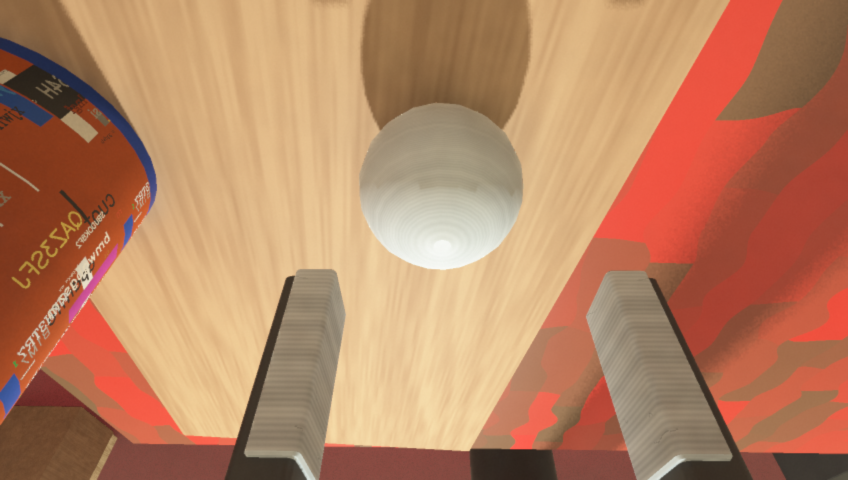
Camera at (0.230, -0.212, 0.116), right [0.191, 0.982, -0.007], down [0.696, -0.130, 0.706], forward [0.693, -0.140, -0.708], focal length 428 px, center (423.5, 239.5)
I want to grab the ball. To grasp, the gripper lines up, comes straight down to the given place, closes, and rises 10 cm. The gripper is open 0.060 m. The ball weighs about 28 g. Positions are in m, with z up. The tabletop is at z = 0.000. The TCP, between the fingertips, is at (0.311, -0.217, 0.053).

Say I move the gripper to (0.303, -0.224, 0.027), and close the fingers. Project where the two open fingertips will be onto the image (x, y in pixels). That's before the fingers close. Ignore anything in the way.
(324, 198) and (546, 199)

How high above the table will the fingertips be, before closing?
0.027 m

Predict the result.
It's held firmly, and lifts cleanly.

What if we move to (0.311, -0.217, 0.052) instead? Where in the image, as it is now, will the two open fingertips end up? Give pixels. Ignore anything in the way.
(342, 287) and (592, 289)

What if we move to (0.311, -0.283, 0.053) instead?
(101, 321) and (332, 323)
